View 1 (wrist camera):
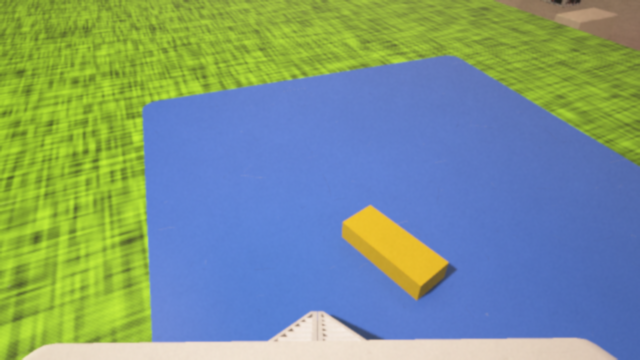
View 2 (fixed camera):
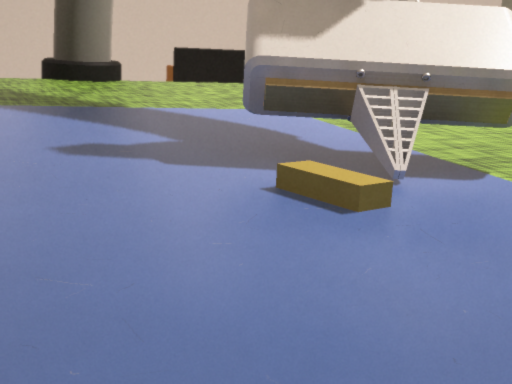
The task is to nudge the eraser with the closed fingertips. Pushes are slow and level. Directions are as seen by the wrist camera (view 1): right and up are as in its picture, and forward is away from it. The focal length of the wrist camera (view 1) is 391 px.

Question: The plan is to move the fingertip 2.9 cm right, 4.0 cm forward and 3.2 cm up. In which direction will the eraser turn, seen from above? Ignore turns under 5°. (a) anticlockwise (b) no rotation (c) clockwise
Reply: c
